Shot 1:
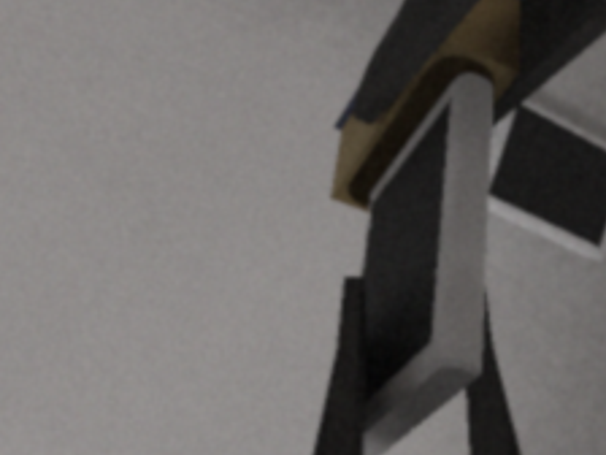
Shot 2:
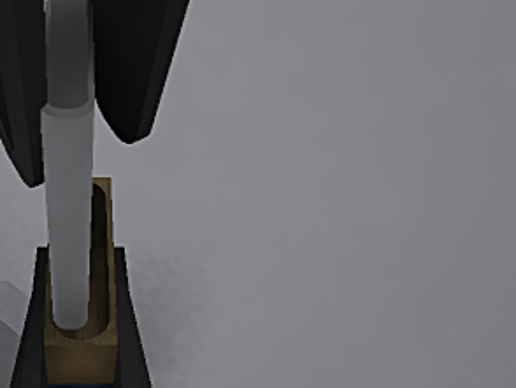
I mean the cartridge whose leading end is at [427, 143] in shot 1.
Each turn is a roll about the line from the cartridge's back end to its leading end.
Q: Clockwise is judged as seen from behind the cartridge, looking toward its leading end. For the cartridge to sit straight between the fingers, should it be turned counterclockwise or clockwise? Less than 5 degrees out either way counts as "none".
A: Counterclockwise

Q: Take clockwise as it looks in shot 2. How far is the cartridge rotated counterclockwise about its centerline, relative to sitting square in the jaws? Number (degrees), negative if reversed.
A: -27.7

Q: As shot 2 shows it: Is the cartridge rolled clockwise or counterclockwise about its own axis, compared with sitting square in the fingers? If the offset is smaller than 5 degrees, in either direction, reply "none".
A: Clockwise

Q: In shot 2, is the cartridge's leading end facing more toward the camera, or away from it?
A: Away

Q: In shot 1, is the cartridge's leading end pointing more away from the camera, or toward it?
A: Away
